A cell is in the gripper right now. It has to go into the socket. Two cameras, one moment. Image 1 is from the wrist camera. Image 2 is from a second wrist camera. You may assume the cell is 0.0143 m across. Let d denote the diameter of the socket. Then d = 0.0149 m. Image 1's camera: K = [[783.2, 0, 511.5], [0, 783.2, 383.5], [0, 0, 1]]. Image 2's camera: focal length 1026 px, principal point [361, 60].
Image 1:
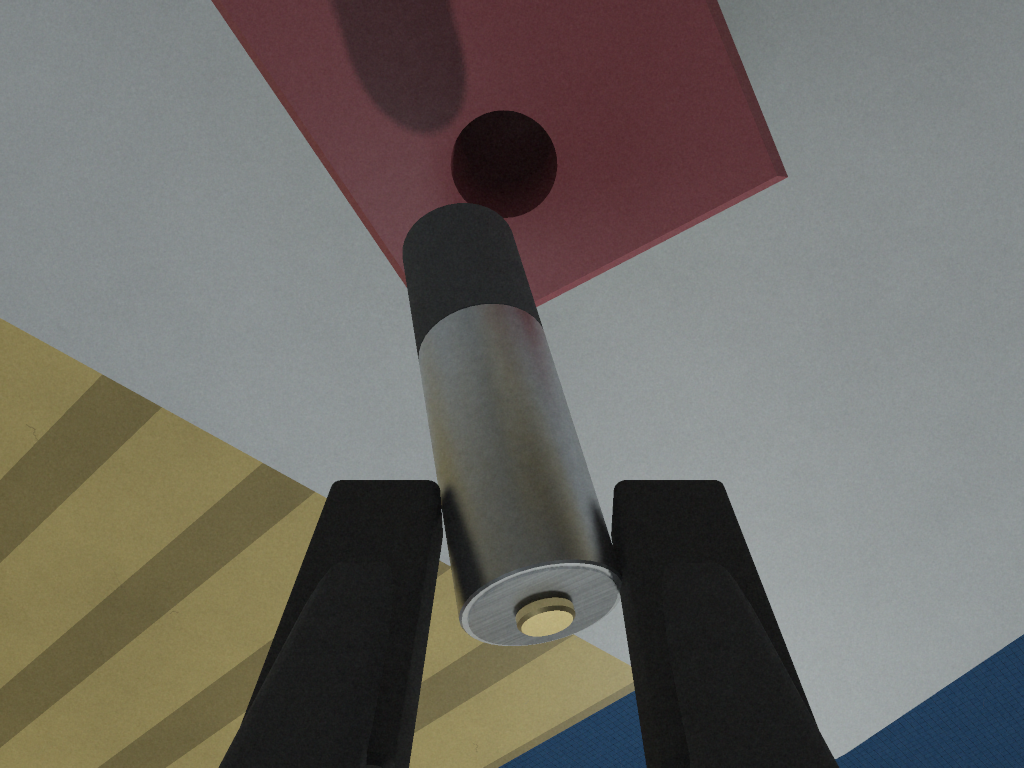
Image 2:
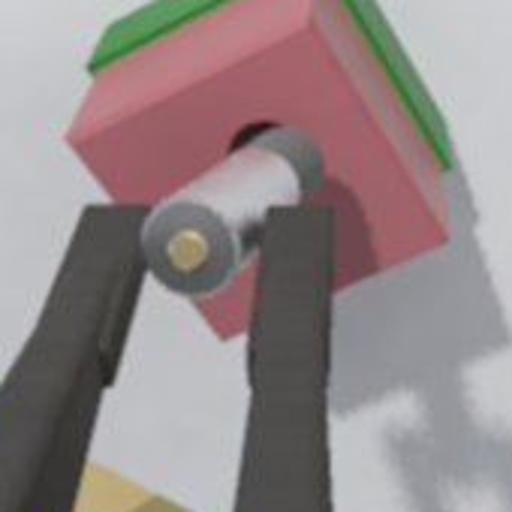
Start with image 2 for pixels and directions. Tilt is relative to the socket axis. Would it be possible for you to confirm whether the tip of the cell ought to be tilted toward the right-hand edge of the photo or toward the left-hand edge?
It ought to be tilted toward the left-hand edge.
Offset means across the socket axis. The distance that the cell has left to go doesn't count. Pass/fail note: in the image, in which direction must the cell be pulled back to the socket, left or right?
Left
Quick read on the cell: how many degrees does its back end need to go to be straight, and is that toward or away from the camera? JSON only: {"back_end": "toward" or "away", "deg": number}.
{"back_end": "away", "deg": 16}
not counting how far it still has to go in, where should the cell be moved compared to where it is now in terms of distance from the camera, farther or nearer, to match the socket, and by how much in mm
farther, 7.5 mm
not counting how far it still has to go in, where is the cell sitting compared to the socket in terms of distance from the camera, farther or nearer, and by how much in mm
nearer, 7.5 mm
